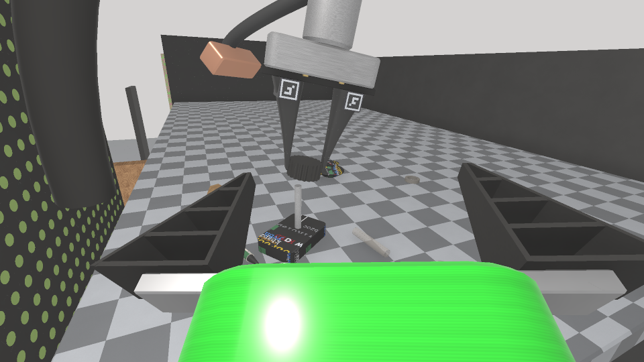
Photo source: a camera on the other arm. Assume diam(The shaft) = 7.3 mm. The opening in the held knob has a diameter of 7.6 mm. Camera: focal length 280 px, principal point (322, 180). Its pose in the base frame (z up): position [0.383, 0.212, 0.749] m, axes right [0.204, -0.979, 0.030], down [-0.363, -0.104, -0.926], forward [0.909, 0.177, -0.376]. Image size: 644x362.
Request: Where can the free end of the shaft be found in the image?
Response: (298, 185)

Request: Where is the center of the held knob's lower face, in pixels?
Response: (303, 175)

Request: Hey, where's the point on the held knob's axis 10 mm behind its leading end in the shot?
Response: (304, 166)

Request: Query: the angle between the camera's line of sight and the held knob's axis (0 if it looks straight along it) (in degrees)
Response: 71

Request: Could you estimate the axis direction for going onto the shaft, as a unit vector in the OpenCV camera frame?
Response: [-0.03, 0.93, 0.38]

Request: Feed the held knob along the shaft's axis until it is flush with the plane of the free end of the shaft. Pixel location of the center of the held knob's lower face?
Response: (303, 186)

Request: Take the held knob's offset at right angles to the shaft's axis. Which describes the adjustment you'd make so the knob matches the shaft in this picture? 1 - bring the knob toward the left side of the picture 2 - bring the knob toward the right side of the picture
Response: 1

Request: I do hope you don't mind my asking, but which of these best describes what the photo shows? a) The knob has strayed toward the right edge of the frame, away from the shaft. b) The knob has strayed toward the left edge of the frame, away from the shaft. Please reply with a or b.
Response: a

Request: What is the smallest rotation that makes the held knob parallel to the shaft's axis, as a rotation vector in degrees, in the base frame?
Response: [-9, -4, 0]

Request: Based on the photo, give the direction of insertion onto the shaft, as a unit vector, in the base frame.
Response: [0.00, 0.00, -1.00]

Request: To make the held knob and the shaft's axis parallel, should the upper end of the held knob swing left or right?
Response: Left

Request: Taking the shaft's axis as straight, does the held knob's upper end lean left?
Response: No

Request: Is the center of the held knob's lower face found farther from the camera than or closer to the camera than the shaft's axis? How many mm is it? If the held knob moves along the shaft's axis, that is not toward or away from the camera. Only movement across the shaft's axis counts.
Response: Can't tell exactly from this view: probably between 10 mm closer and 2 mm farther. A closer look or another angle would help.

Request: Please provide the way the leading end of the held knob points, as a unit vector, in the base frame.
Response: [-0.07, 0.15, -0.99]

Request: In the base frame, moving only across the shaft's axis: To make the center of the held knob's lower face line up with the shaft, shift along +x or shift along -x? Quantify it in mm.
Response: Hard to tell from this view: probably between 6 mm -x and 4 mm +x. A closer look or another angle would help.

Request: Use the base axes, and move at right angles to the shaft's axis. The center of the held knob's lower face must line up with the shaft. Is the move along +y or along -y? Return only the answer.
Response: +y
